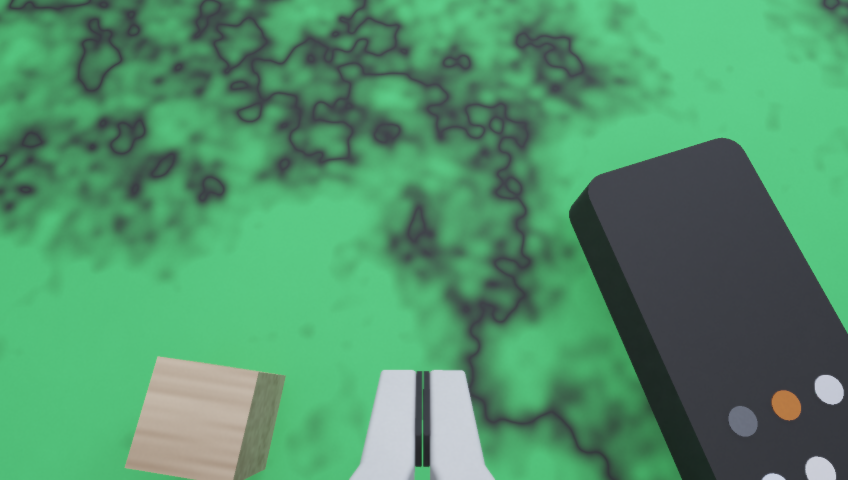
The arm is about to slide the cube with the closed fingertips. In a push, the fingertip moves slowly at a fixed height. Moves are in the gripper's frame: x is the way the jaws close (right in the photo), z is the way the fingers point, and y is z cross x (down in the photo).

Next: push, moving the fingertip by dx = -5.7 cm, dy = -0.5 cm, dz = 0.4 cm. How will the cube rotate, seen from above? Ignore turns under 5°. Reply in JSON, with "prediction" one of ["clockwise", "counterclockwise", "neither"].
{"prediction": "counterclockwise"}

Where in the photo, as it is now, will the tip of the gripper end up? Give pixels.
(196, 358)

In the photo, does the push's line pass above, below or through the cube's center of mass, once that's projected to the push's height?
Above it
